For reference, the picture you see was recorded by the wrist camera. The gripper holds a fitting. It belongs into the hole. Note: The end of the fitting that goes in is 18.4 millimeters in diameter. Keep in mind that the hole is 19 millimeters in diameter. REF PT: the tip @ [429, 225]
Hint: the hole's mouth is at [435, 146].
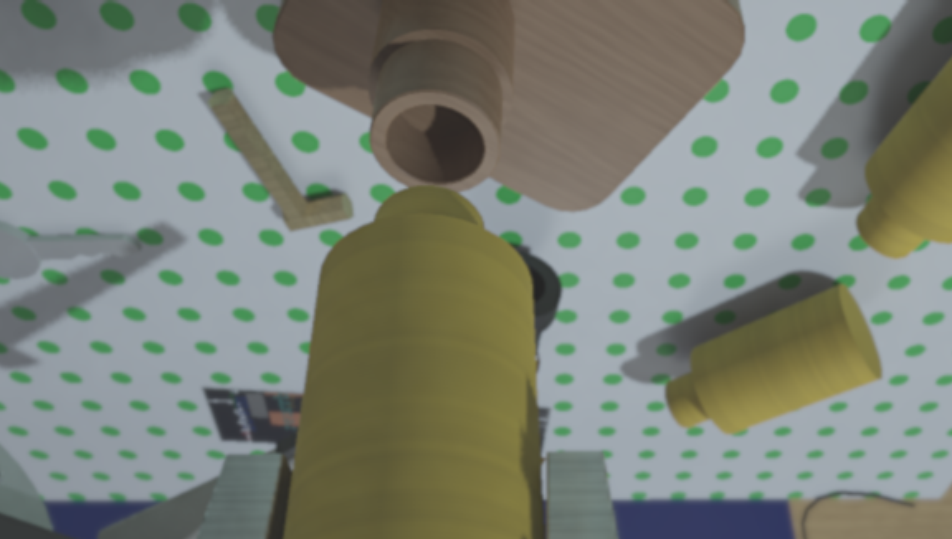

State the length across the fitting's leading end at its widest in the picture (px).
106 px
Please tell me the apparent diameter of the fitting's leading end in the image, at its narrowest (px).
77 px
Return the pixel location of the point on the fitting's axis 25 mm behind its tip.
[425, 341]
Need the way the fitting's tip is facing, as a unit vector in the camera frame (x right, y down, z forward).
[-0.07, -0.81, 0.58]
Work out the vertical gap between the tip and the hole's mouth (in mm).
30 mm
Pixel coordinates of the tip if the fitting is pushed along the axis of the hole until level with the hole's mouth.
[441, 110]
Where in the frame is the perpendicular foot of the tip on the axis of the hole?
[422, 260]
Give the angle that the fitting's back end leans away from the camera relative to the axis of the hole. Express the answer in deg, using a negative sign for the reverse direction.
-1.1
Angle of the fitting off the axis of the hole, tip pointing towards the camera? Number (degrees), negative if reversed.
-1.1
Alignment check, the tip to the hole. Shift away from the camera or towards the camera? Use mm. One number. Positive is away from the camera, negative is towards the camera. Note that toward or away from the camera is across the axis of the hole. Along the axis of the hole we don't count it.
9
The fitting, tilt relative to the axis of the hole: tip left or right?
Left
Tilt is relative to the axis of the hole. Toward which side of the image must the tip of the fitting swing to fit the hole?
Right
